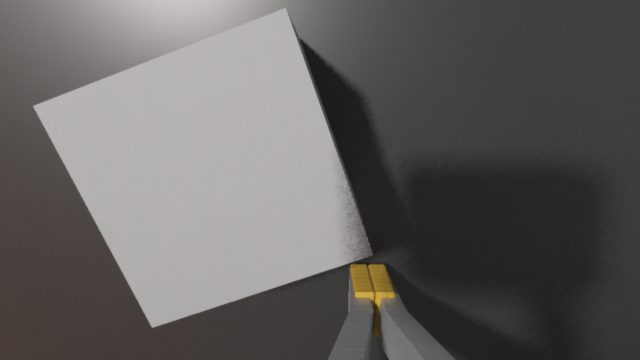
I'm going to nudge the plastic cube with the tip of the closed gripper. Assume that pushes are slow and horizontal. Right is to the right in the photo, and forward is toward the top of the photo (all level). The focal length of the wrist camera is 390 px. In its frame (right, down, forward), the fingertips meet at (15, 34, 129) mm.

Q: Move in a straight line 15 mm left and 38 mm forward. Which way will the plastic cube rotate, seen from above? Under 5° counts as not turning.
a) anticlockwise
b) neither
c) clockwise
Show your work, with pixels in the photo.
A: The push goes from (366, 284) to (321, 171).
In the photo, it goes mostly up.
The center of mass is at (237, 158). Projected to the push's height, it's at (250, 146).
The push's line passes right of the center of mass.
Pushing up, right of the center of mass, turns it counterclockwise.
Answer: a
